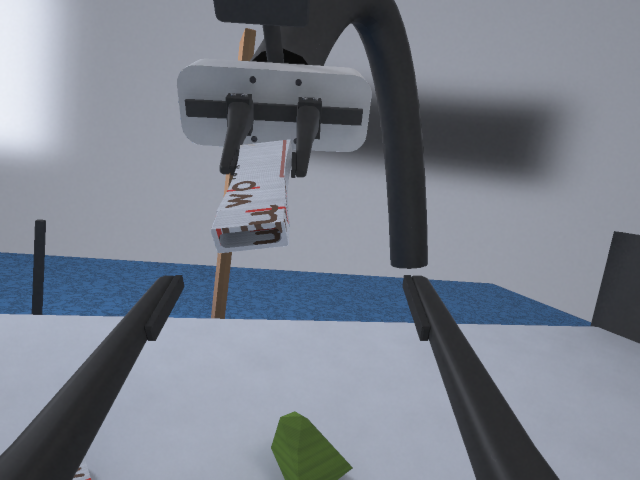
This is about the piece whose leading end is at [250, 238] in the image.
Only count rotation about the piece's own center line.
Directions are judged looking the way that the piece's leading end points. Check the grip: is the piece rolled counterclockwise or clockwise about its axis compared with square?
clockwise
